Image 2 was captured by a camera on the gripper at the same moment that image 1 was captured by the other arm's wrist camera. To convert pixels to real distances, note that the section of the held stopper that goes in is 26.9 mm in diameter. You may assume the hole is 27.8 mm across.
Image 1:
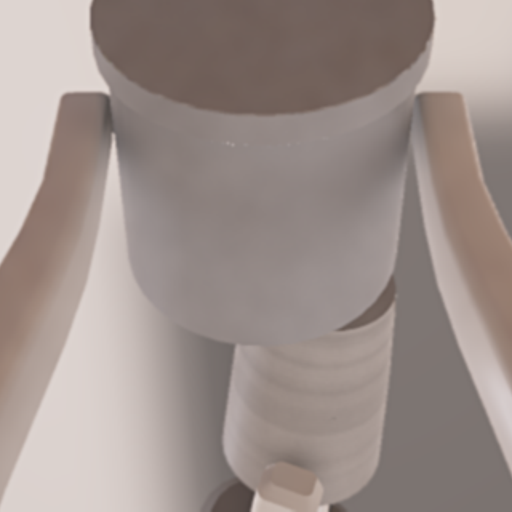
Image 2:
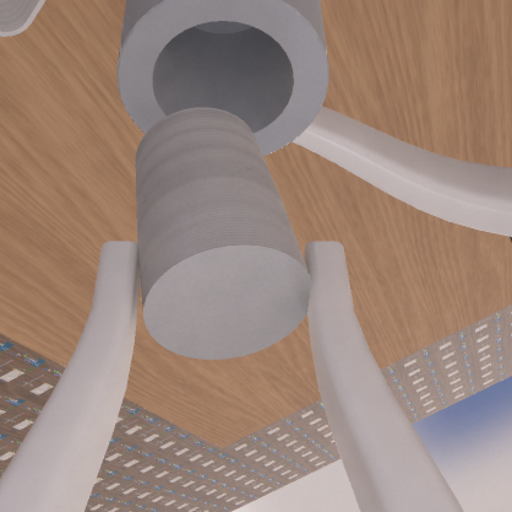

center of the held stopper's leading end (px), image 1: (322, 280)
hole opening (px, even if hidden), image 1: (262, 240)
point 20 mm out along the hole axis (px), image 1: (261, 322)
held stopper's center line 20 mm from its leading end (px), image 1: (311, 368)
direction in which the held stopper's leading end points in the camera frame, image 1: [0.07, -0.84, -0.54]
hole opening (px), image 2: (222, 83)
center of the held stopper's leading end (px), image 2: (196, 158)
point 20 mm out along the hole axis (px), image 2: (222, 151)
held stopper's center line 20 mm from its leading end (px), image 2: (212, 229)
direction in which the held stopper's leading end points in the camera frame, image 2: [-0.16, -0.74, 0.65]
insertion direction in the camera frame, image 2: [0.00, -0.77, 0.64]
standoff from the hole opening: 11.8 mm
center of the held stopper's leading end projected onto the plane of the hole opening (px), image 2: (198, 119)
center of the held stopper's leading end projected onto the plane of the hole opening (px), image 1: (325, 230)

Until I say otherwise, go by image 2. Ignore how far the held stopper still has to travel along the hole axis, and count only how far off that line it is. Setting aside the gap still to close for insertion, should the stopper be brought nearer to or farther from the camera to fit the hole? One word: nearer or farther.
nearer

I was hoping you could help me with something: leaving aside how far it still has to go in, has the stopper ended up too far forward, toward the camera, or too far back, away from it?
back

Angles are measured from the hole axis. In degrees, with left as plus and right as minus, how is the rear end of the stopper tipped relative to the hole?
-9°

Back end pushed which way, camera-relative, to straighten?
Away from the camera.
